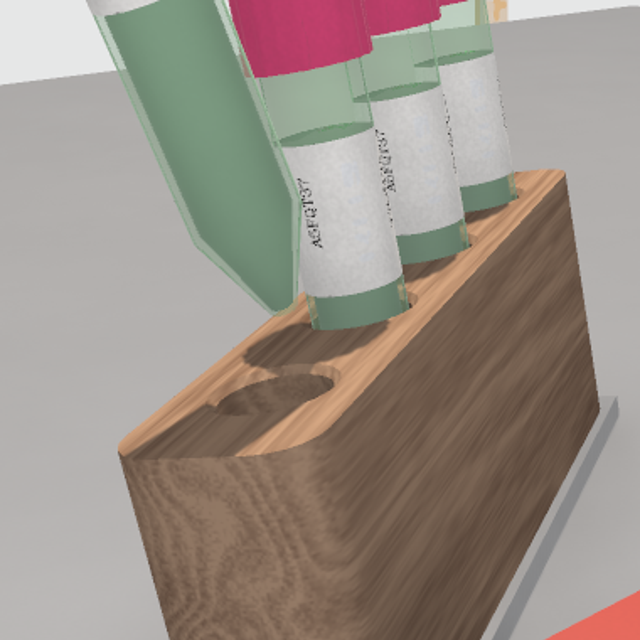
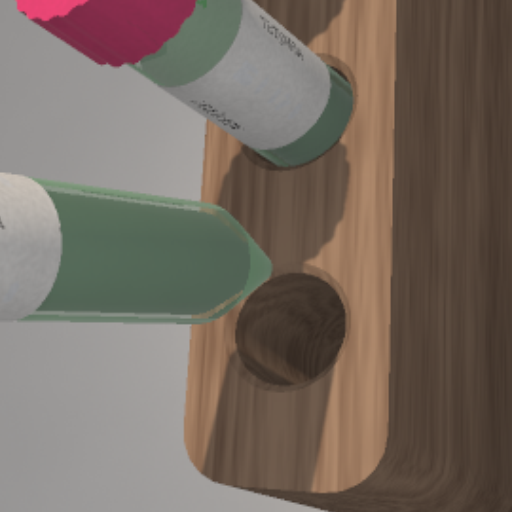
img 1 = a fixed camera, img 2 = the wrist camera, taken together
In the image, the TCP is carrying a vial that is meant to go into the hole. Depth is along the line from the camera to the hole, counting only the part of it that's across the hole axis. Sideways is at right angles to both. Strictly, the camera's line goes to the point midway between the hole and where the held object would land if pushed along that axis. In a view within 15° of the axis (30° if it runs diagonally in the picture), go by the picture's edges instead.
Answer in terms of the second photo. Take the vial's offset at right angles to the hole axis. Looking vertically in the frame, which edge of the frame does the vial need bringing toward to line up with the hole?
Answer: The bottom edge
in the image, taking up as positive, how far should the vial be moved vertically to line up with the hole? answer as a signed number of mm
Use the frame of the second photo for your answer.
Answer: -6 mm
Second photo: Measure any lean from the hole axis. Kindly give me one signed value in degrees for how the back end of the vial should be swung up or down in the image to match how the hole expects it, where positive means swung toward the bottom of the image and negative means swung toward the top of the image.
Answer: -13.2°
